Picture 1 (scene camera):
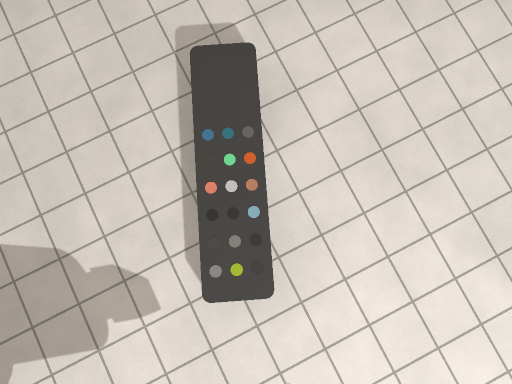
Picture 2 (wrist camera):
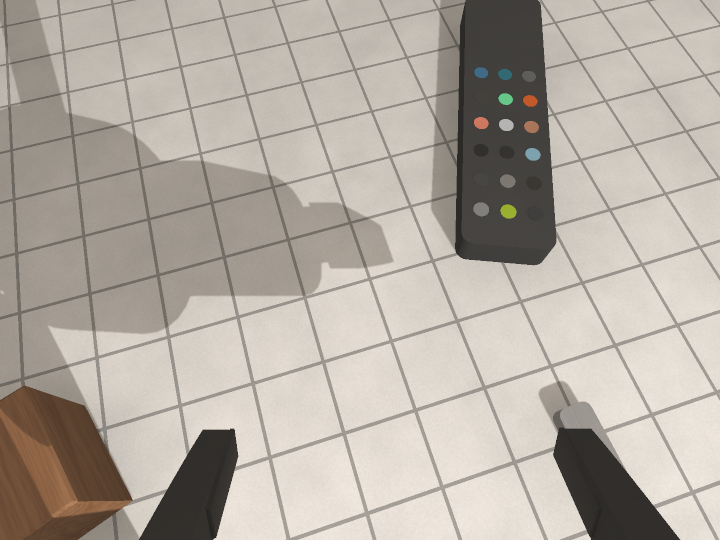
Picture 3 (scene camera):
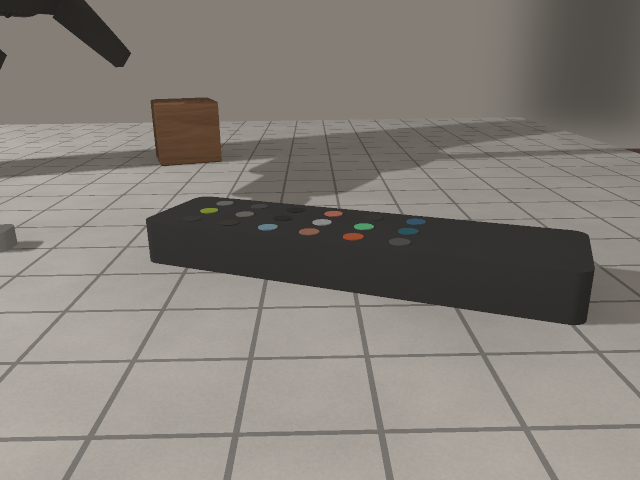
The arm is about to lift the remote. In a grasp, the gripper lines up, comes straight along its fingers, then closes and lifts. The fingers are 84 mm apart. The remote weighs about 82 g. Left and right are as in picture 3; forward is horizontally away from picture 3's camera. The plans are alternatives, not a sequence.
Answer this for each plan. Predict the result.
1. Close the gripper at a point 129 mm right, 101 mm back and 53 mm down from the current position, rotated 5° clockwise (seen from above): It slips out of the fingers as they lift.
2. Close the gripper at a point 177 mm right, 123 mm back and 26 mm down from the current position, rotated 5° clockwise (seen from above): The fingers miss it, and close on air.
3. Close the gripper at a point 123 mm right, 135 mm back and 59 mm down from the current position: A finger hits the remote on the way in.
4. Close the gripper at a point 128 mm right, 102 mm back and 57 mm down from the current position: It's held firmly, and lifts cleanly.
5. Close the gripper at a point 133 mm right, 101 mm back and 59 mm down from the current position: It's held firmly, and lifts cleanly.
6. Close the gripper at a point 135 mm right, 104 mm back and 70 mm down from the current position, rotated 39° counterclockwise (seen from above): A finger hits the remote on the way in.
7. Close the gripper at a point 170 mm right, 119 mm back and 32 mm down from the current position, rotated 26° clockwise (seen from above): The fingers miss it, and close on air.
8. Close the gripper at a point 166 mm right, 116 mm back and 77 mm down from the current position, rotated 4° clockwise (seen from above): A finger hits the table on the way in.
